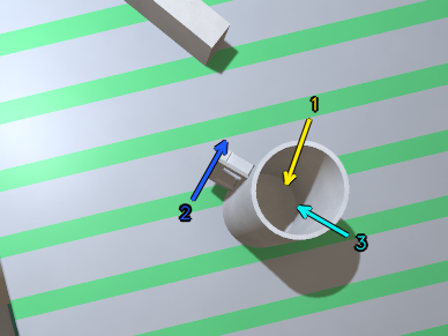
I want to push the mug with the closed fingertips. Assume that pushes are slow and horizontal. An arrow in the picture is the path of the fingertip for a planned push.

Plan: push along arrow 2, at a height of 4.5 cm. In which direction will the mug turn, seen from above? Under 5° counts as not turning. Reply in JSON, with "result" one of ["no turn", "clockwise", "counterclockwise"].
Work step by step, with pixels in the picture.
The push goes from (193, 198) to (224, 142).
In the picture, it goes mostly up.
The center of mass is at (268, 199). Projected to the push's height, it's at (274, 196).
The push's line passes left of the center of mass.
Pushing up, left of the center of mass, turns it clockwise.
Answer: {"result": "clockwise"}
